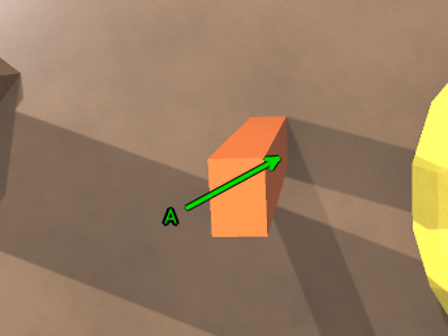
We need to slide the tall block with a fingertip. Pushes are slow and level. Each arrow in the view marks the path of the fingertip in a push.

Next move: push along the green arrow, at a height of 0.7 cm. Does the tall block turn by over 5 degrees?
Yes
